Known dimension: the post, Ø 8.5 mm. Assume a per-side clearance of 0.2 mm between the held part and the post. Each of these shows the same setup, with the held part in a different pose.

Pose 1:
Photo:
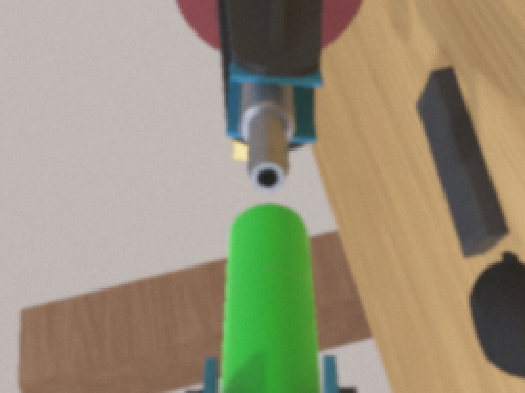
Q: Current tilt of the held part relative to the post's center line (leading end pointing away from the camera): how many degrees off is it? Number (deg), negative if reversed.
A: 0
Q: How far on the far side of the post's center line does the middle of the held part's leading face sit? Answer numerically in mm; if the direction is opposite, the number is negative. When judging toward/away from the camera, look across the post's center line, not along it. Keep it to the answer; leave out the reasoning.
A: 0.0
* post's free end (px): [268, 178]

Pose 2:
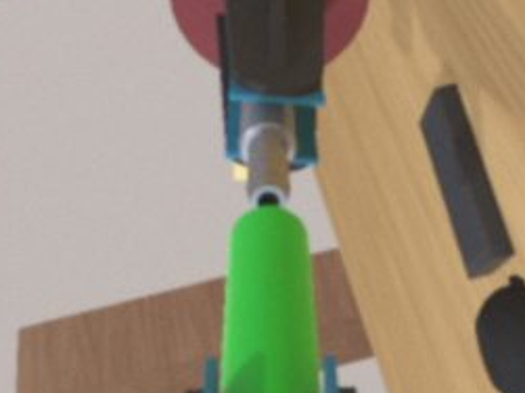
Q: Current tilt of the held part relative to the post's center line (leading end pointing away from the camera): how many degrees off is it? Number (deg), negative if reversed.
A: 0
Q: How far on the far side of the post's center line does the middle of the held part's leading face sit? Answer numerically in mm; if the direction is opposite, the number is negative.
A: 0.0
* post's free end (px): [268, 202]
